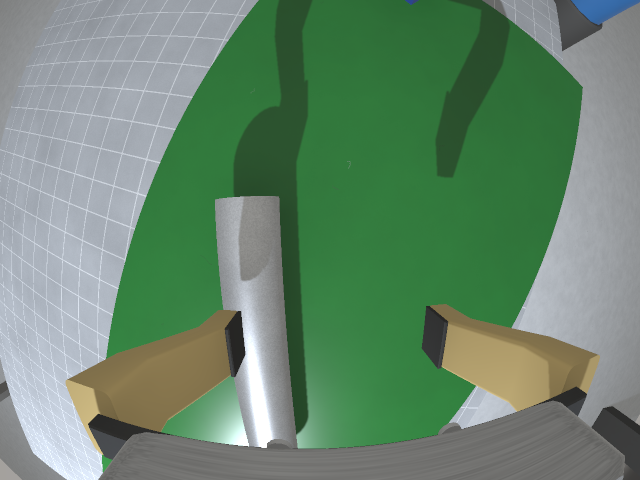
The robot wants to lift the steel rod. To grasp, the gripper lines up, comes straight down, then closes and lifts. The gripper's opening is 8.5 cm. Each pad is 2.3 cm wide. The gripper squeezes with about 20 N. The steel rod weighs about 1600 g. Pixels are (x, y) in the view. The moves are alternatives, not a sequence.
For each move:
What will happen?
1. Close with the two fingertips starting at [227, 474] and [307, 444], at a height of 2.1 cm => It slips out as the fingers close.
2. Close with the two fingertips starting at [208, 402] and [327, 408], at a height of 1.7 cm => It swings in the fingers, since they grip too far from its center of mass.
